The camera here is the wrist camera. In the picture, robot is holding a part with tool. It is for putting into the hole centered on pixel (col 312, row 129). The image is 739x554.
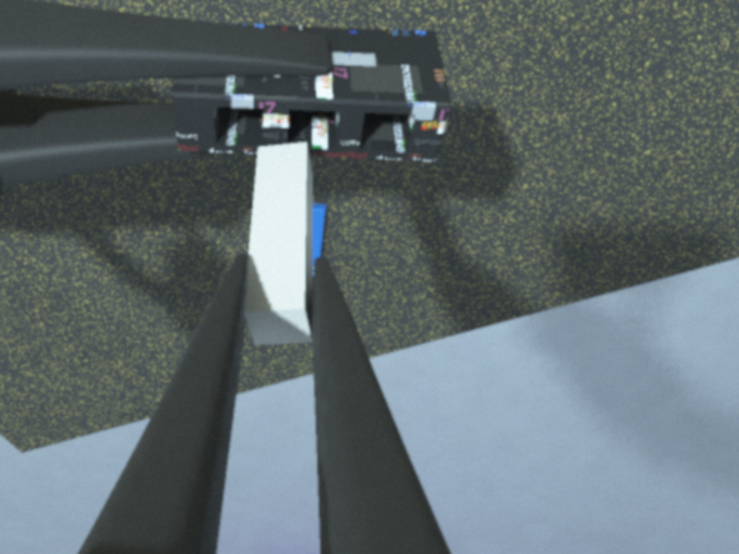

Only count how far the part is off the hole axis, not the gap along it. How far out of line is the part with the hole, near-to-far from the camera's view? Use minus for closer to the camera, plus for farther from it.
+7 mm

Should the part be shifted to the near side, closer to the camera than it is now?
Yes

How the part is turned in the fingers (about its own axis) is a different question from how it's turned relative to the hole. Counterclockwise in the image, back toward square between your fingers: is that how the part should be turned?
No

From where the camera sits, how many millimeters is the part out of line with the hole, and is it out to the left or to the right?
8 mm, to the left

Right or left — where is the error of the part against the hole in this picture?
Left

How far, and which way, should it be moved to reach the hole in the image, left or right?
8 mm right

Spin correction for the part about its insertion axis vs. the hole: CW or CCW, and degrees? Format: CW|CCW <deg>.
CW 10.7
